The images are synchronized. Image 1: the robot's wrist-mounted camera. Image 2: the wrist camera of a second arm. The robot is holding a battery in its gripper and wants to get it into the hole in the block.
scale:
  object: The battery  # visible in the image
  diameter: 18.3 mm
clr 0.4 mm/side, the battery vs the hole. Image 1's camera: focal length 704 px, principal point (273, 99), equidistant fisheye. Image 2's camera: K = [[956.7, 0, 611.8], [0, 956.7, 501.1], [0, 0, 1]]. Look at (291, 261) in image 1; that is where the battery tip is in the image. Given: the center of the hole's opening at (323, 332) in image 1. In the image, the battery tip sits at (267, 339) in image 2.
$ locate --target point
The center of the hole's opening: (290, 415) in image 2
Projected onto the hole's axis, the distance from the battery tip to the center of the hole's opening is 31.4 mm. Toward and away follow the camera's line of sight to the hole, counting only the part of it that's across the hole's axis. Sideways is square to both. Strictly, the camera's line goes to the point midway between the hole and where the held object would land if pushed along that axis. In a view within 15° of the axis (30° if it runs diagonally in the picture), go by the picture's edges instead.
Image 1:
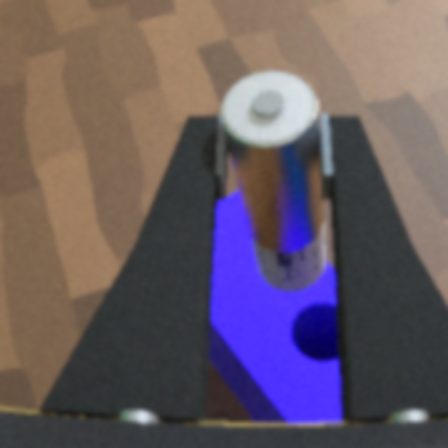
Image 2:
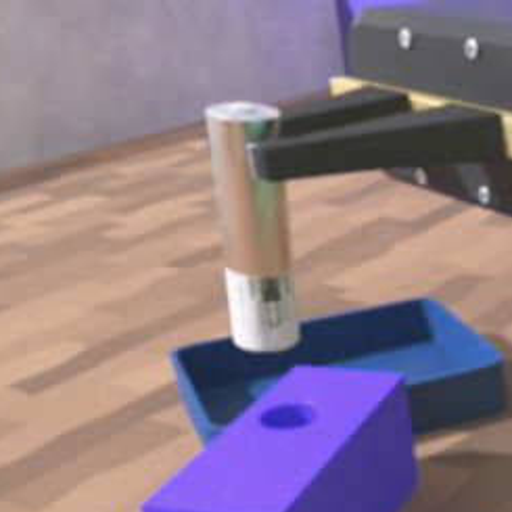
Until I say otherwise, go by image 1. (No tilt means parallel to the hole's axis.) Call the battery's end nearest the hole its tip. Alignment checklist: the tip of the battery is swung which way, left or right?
right

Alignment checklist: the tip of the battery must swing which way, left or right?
left

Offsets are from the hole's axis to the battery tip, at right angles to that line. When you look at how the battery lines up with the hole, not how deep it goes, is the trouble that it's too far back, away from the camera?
Yes

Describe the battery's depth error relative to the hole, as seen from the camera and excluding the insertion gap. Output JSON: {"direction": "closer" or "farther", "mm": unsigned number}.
{"direction": "farther", "mm": 5.0}

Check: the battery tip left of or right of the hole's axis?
Left

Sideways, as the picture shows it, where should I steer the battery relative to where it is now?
Further right

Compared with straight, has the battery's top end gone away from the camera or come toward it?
Toward

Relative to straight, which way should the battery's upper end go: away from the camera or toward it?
Its upper end should go away from the camera.

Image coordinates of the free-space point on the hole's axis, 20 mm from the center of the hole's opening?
(327, 301)

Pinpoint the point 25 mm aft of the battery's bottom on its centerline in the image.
(284, 214)

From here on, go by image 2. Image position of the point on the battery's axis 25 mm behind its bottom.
(258, 258)

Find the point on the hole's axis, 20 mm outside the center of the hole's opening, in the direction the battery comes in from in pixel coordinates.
(278, 358)

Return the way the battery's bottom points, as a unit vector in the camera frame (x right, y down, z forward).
[-0.10, 0.83, 0.55]

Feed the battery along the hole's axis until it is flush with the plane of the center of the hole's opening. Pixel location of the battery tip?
(288, 431)

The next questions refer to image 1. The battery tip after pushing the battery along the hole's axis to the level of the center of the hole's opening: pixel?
(289, 314)
